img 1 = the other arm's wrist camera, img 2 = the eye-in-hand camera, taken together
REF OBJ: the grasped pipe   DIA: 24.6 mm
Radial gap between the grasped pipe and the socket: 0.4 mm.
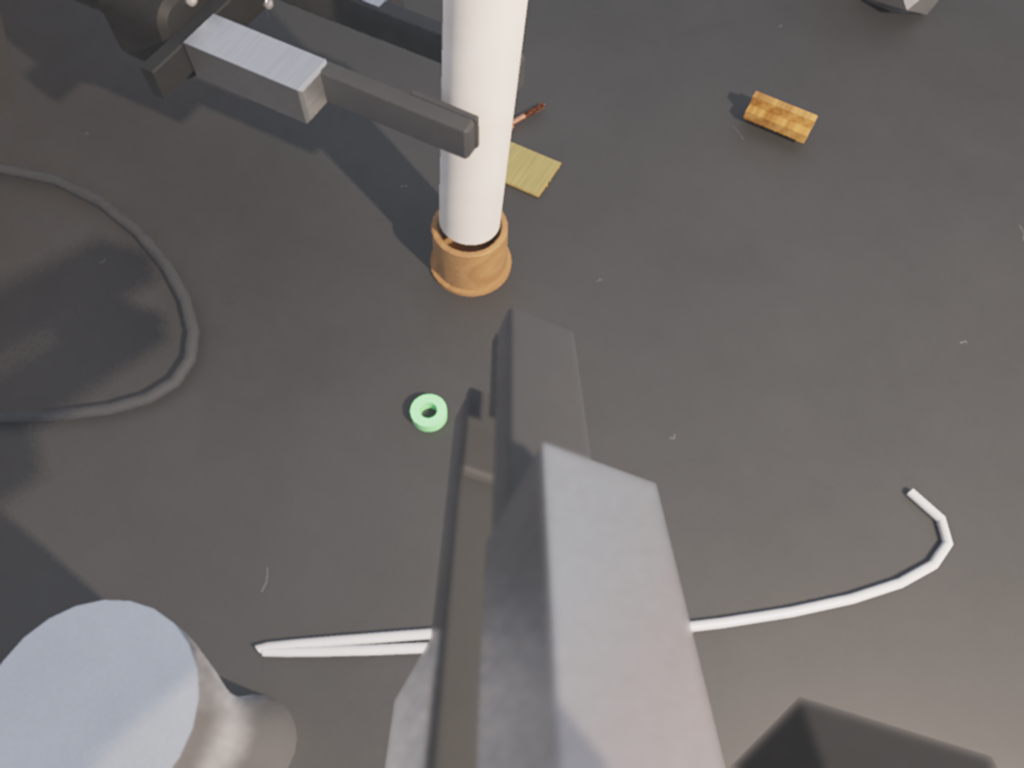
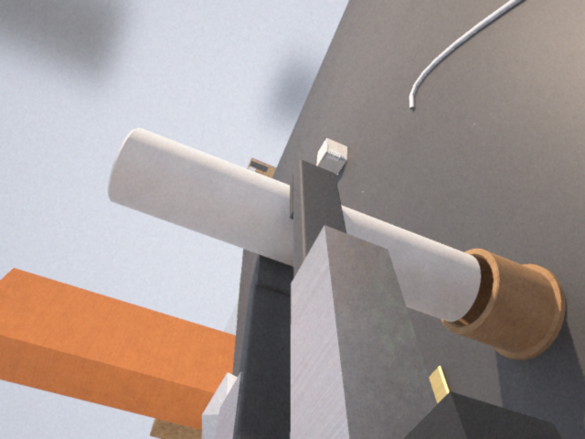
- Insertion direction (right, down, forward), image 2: [0.91, 0.34, 0.21]
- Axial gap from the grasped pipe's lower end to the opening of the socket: 3.2 mm

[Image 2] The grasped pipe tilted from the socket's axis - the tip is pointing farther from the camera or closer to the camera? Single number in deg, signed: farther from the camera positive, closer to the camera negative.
-4

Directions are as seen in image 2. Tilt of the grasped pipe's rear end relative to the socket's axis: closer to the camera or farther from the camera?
Farther
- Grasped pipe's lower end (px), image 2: (457, 287)
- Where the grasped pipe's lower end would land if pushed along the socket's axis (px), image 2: (464, 290)
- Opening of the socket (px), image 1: (469, 225)
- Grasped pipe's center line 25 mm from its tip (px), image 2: (393, 264)
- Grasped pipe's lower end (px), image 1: (469, 220)
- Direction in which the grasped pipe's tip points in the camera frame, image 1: [-0.09, 0.47, 0.88]
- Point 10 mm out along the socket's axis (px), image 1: (468, 209)
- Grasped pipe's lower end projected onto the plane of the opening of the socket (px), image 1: (469, 225)
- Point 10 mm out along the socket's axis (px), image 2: (441, 281)
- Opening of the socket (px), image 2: (465, 289)
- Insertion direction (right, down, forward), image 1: [-0.02, 0.46, 0.89]
